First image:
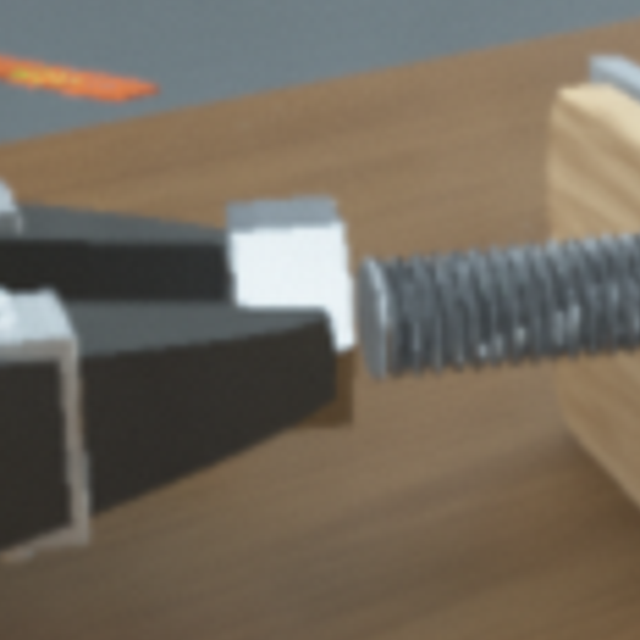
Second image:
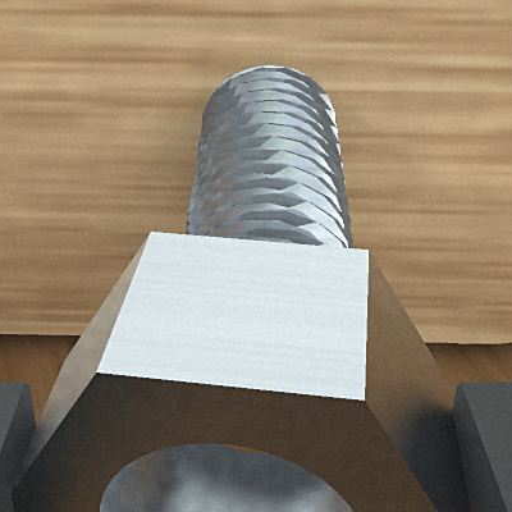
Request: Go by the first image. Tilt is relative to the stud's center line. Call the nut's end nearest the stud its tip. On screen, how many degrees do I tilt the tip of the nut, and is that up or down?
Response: 2°, up
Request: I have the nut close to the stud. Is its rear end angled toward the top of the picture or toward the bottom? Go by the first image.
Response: Top
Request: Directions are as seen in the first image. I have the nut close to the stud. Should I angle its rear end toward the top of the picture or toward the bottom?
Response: Bottom
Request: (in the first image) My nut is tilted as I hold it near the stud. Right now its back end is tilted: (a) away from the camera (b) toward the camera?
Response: a
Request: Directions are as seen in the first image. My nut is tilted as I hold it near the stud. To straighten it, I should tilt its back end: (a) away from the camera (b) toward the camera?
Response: b
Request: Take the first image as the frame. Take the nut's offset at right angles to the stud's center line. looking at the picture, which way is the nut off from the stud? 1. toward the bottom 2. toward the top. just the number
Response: 2
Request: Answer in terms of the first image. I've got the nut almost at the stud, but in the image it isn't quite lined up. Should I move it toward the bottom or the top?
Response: bottom
